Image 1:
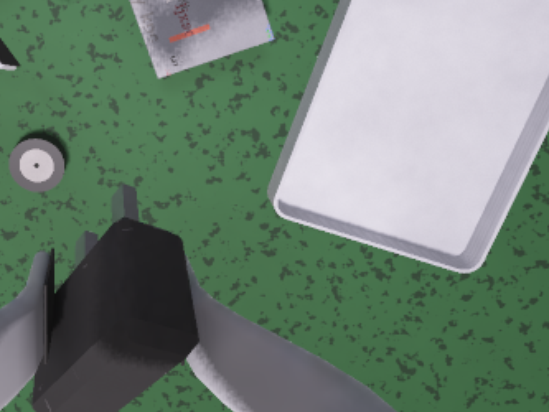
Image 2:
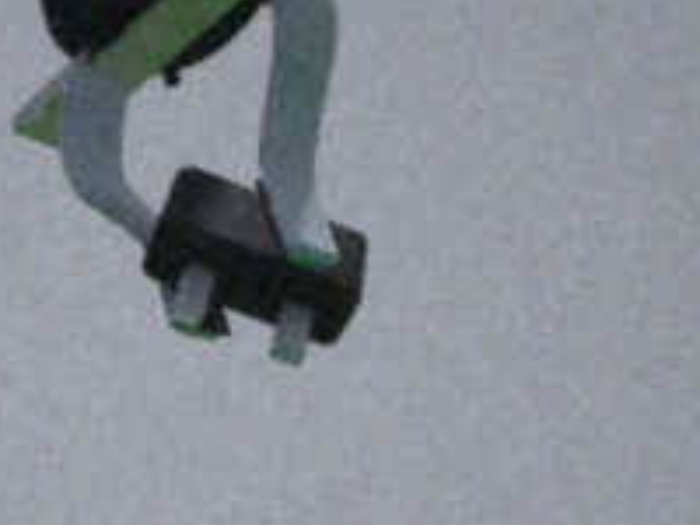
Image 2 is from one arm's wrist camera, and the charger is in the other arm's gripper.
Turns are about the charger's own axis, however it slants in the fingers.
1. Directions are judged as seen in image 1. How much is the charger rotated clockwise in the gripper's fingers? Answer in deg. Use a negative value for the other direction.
27
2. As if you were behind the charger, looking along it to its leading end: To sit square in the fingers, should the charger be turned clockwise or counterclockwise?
counterclockwise
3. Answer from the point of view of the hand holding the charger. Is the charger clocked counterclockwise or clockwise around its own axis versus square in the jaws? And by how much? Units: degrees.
clockwise, 27°
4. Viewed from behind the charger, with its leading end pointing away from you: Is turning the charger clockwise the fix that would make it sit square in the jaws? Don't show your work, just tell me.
no
